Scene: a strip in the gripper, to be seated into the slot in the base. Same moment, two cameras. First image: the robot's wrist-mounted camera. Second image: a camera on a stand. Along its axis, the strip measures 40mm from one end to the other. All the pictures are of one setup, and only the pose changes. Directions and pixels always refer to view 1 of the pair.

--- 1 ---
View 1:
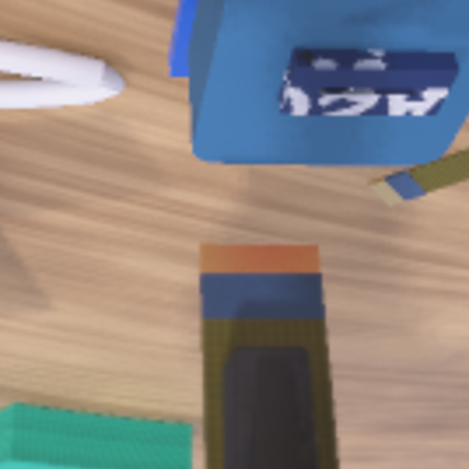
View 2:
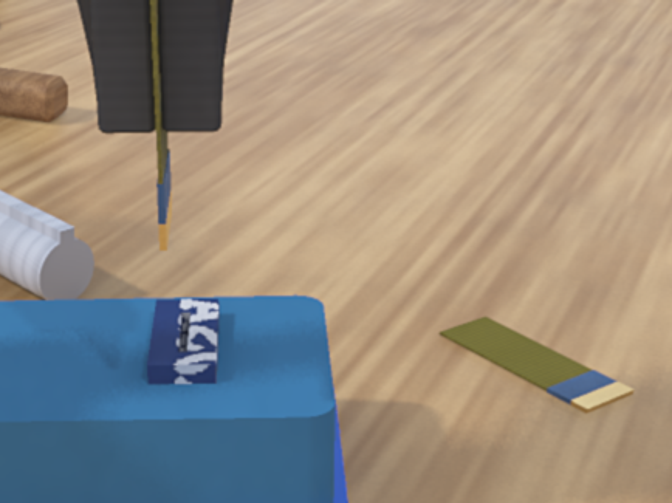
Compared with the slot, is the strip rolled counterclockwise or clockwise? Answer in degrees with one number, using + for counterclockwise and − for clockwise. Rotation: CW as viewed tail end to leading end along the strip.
0
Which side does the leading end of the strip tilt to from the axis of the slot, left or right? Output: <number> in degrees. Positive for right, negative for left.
0

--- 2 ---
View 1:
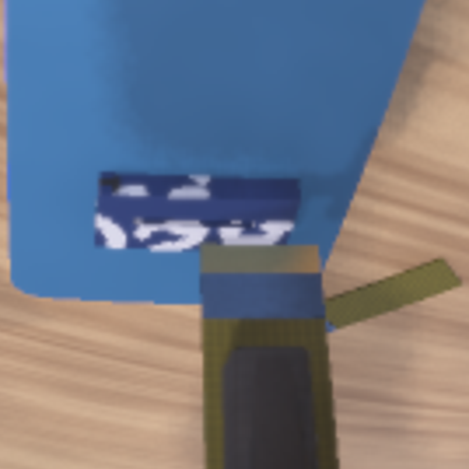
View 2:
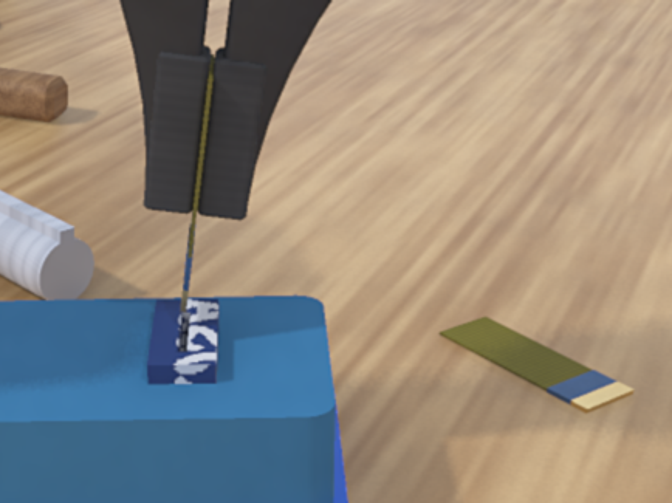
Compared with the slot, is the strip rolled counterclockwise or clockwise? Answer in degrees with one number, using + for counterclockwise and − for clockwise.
0
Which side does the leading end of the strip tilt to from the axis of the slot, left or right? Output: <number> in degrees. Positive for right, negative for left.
2

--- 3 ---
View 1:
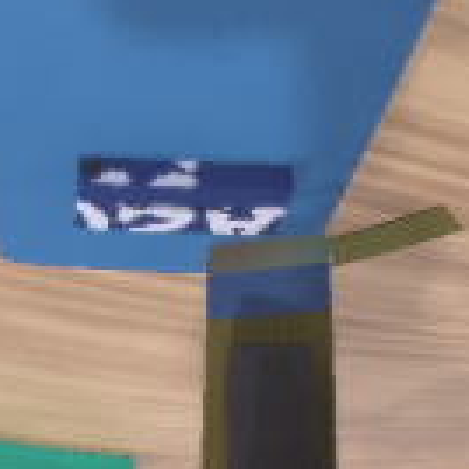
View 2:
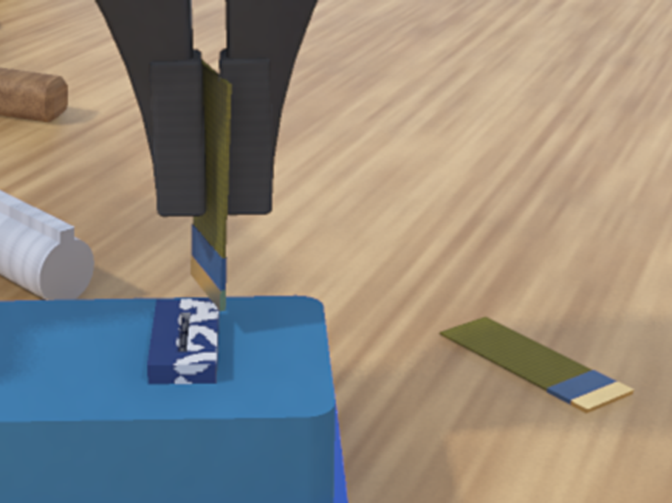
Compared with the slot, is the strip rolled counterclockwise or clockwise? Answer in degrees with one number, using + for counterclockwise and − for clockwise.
22
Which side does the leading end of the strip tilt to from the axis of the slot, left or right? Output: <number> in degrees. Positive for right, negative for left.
3

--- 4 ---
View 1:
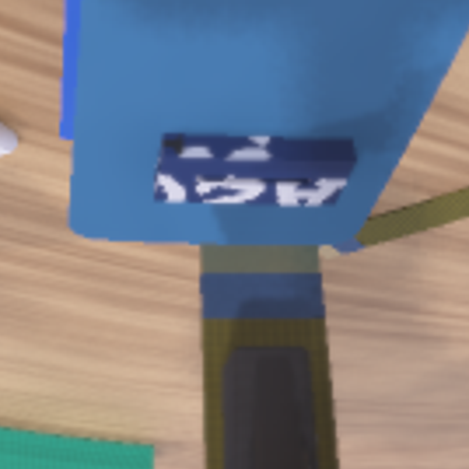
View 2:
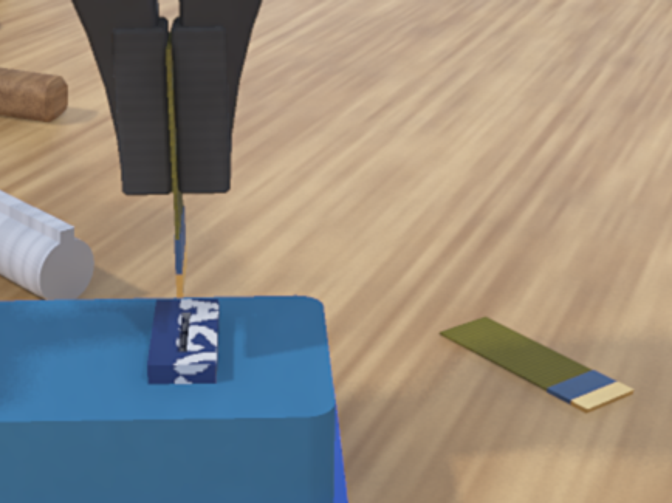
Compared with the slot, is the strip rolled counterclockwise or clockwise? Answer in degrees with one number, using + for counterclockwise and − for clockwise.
0
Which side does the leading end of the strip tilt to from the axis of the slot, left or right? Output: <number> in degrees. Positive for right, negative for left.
0

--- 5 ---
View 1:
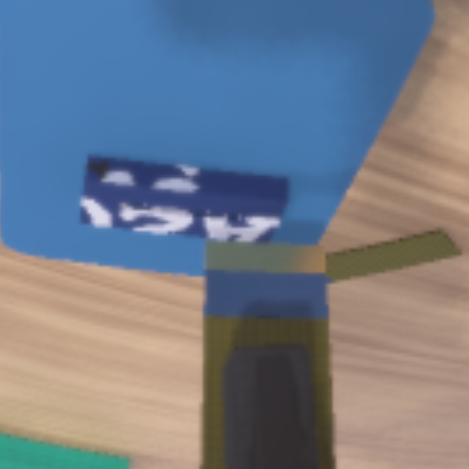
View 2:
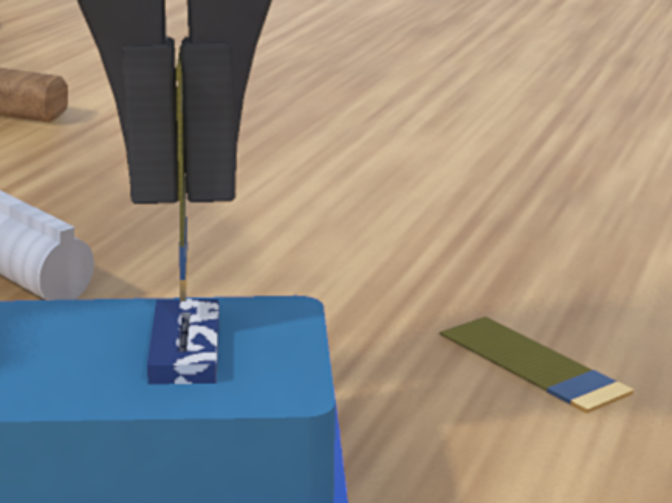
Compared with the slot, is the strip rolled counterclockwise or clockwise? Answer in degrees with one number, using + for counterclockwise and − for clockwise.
1
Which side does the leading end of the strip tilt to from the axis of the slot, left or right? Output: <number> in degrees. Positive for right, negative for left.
-2
